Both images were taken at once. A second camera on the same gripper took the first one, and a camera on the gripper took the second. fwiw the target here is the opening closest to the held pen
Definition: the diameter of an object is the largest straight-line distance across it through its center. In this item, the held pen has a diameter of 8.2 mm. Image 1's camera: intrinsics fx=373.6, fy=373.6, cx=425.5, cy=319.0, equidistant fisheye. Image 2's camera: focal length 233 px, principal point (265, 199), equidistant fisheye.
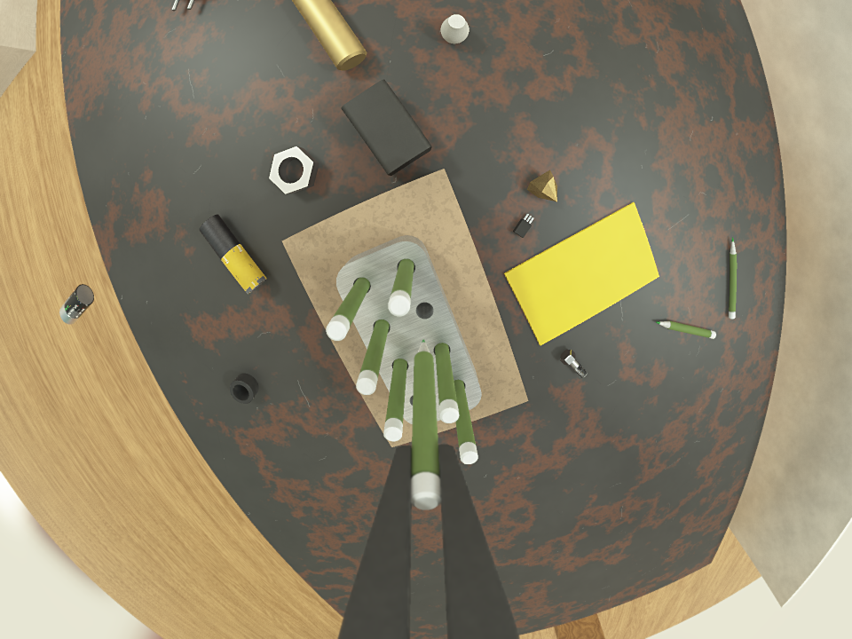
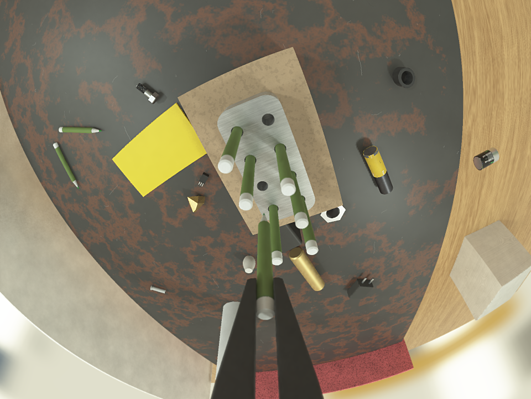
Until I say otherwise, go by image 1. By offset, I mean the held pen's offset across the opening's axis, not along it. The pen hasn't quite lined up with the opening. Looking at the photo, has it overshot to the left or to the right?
It has overshot to the left.

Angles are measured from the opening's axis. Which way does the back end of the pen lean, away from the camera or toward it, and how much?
Away from the camera, 6 degrees.
